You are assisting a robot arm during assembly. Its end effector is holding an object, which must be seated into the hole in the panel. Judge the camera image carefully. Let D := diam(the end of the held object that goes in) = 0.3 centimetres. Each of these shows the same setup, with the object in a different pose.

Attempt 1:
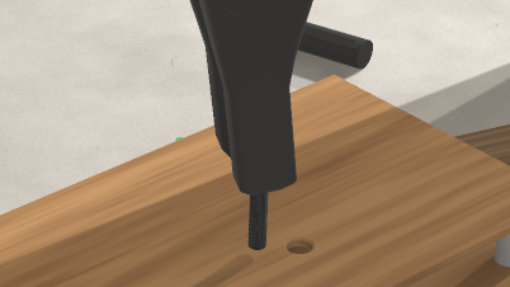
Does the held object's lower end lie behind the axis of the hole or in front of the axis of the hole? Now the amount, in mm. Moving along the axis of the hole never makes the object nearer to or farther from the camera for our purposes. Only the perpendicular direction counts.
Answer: 2.3 mm in front
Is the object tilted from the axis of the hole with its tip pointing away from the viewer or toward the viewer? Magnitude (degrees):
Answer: 0.0°
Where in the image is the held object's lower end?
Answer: (257, 245)
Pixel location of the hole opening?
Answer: (299, 245)

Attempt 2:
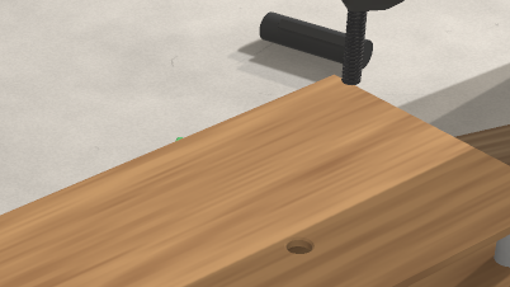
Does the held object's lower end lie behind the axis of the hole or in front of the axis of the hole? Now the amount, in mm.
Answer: 3.6 mm behind
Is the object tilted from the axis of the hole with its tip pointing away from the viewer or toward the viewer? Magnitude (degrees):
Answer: 1.1° toward
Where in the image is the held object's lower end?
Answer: (351, 81)
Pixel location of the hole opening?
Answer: (299, 245)

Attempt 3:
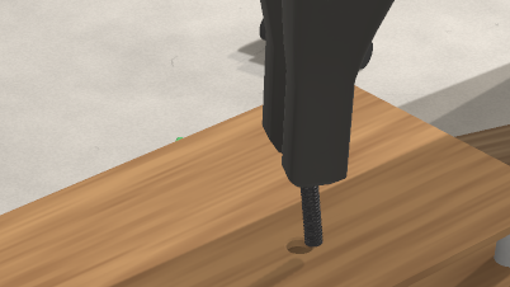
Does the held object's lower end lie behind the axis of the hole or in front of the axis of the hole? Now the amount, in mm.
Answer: 1.7 mm in front
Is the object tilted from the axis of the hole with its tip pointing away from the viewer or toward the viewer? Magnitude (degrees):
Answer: 2.5° toward
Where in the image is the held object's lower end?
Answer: (313, 242)
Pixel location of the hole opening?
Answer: (299, 245)
